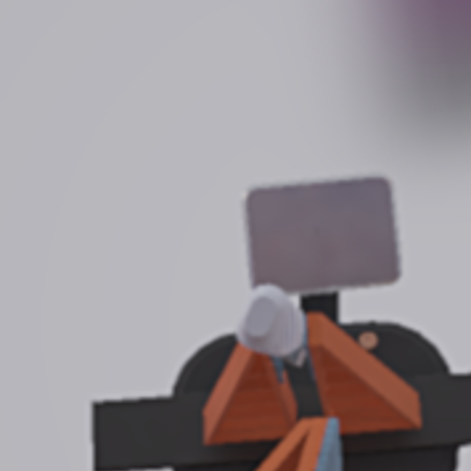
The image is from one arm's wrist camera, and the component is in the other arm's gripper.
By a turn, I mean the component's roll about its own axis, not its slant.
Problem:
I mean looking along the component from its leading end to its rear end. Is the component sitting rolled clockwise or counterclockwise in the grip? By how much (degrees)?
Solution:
27.6 degrees clockwise

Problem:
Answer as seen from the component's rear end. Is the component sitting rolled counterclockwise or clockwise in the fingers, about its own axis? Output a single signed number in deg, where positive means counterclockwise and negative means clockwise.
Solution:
27.6

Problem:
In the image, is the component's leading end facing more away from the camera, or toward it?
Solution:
Toward

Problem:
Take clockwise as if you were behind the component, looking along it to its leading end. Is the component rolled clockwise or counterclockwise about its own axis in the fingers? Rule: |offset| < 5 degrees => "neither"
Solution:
Counterclockwise

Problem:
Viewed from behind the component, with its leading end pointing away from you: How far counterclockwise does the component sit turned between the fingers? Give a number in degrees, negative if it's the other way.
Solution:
27.6
